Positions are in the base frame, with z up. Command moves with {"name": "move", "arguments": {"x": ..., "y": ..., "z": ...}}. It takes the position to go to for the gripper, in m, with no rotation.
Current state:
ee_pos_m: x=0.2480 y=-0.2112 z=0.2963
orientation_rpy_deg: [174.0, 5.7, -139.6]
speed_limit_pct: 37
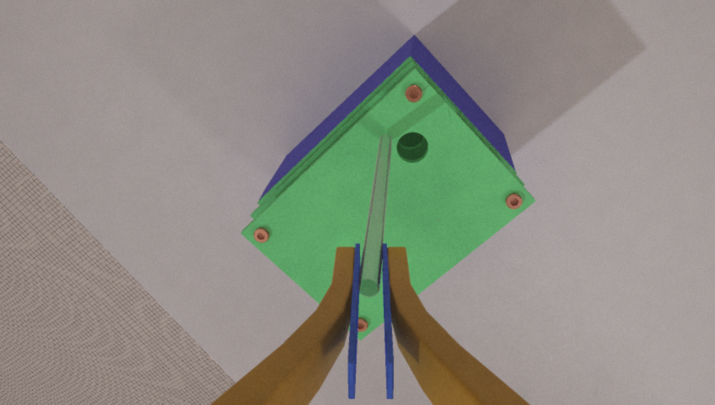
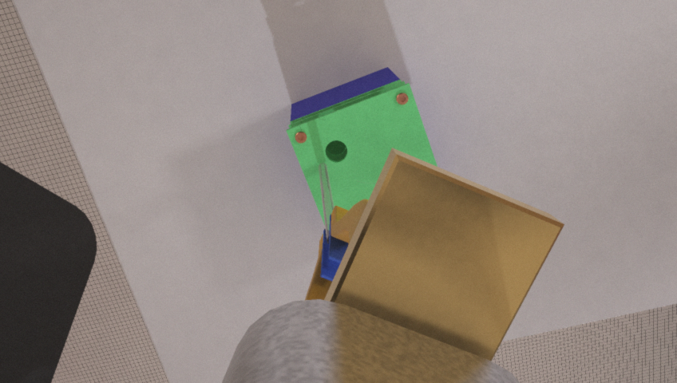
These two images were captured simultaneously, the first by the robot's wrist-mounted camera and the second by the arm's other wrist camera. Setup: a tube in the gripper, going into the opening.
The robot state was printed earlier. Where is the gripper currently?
x=0.2480 y=-0.2112 z=0.2963
